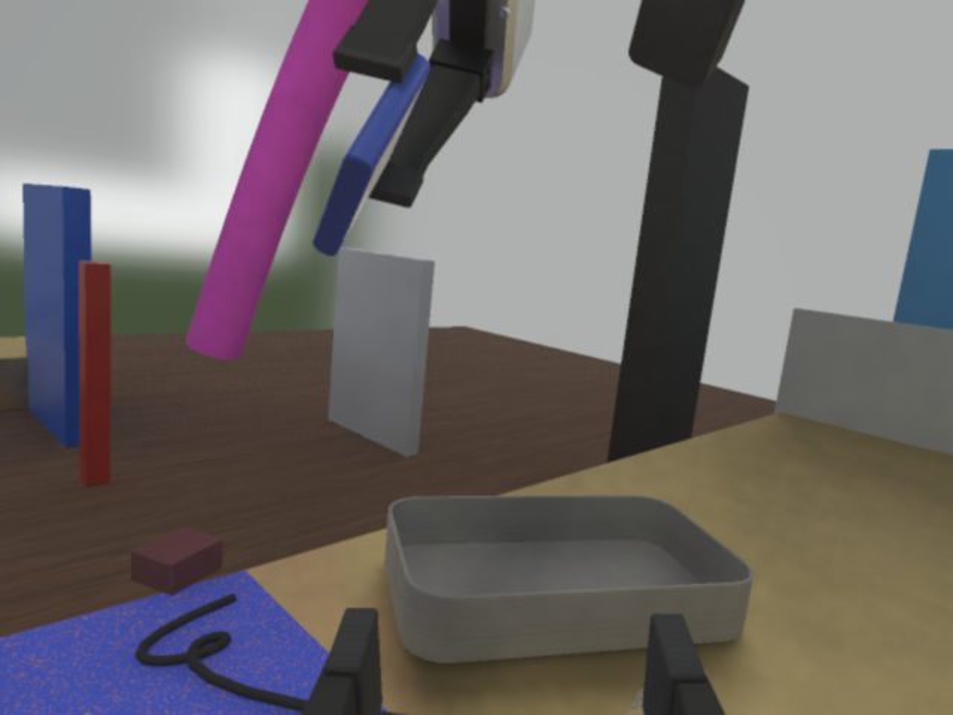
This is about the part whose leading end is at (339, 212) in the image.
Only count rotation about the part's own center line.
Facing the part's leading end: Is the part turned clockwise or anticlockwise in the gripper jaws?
clockwise
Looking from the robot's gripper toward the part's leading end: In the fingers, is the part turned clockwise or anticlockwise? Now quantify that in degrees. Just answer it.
anticlockwise, 22°
